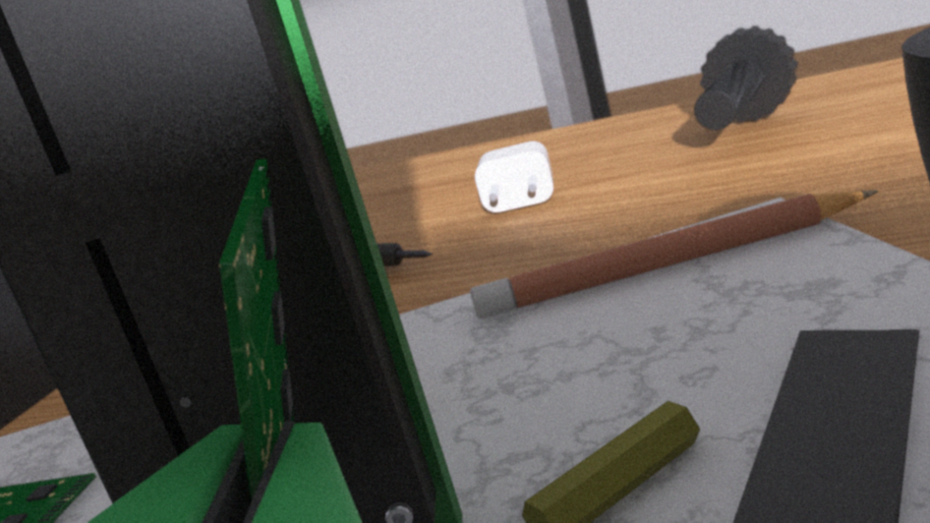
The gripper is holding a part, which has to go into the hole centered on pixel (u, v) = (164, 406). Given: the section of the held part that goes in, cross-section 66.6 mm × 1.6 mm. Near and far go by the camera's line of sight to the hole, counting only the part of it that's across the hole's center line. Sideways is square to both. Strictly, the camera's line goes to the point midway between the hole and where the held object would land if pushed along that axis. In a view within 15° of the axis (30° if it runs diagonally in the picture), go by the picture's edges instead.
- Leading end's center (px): (282, 344)
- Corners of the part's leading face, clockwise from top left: (257, 166), (267, 166), (302, 494), (294, 495)
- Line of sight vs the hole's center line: 34°
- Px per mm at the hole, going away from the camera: 4.6
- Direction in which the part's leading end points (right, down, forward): [-0.14, -0.36, 0.92]
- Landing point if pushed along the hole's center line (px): (288, 330)
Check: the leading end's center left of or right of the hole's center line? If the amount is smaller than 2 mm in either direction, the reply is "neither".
Right
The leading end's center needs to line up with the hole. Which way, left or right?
Left
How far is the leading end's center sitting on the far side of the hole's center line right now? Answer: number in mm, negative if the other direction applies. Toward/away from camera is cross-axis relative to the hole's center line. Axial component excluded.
-26
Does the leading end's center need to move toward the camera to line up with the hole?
No
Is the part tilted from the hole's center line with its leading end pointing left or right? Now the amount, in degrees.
8° left
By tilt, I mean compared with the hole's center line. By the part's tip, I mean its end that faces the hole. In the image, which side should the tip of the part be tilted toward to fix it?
Right
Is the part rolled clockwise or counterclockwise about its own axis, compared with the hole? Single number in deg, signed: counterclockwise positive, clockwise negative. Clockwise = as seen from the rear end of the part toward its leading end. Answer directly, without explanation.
-14
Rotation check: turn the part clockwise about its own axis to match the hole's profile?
No
